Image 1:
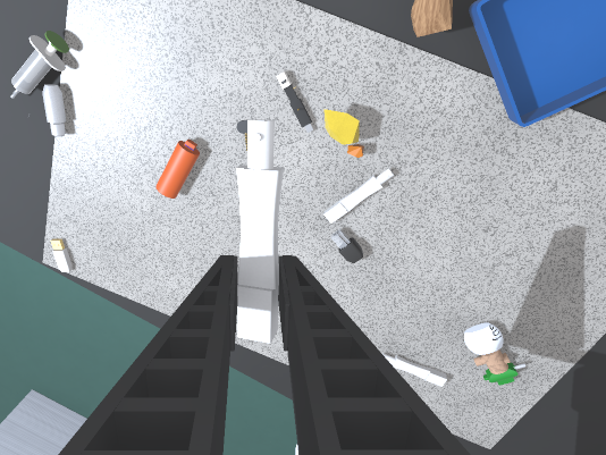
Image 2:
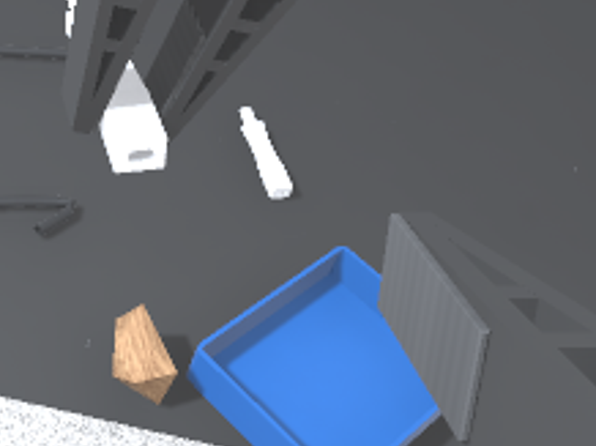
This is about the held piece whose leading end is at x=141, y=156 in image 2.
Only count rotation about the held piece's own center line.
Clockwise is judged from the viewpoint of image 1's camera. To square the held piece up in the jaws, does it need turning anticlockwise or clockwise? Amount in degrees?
18° anticlockwise
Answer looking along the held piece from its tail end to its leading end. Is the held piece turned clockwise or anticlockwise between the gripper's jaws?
clockwise
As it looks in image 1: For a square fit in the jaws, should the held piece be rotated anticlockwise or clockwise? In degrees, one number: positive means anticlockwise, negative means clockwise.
18
